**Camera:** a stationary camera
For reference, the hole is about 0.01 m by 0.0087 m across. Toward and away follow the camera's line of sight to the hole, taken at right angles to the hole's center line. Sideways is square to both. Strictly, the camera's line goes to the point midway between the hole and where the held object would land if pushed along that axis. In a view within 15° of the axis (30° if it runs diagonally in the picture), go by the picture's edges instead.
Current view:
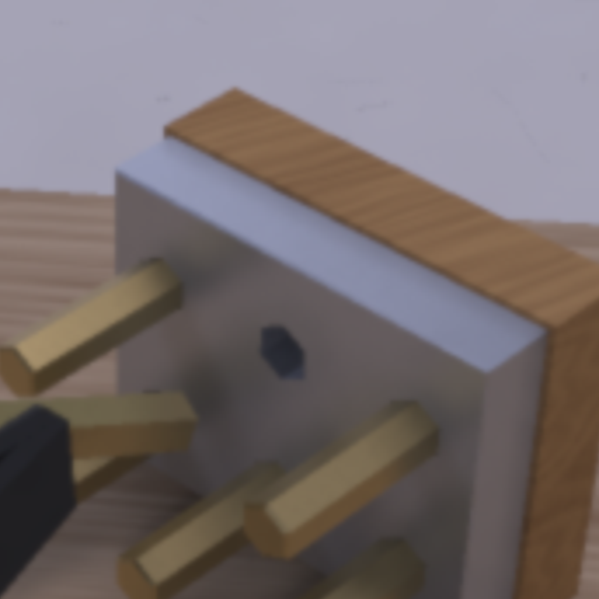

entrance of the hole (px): [282, 352]
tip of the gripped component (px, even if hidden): [174, 422]
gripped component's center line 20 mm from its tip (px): [83, 428]
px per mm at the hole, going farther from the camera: 4.1
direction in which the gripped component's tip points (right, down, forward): [0.68, -0.03, 0.73]
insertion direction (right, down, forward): [0.74, -0.45, 0.50]
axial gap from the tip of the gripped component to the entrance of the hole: 23.3 mm
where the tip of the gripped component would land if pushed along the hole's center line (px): [284, 351]
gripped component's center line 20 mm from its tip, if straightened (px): [72, 487]
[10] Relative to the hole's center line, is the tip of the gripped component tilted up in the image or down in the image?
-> down
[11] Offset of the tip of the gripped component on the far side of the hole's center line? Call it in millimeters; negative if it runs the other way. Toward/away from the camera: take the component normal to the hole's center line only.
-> -0.6
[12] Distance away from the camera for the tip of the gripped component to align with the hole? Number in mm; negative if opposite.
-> 0.6
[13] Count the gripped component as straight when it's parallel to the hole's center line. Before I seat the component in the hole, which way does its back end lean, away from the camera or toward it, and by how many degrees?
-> Toward the camera, by 22 degrees.
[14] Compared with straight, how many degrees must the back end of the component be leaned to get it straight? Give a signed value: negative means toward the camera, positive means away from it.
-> +22°
